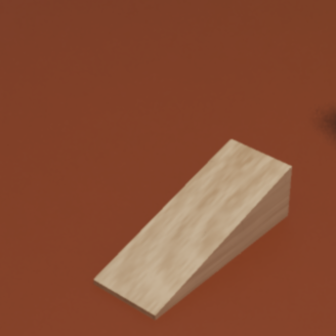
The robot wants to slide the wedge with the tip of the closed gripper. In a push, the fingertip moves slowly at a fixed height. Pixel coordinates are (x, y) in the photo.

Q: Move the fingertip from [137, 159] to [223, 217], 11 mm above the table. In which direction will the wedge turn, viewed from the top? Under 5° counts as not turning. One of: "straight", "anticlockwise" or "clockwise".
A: clockwise
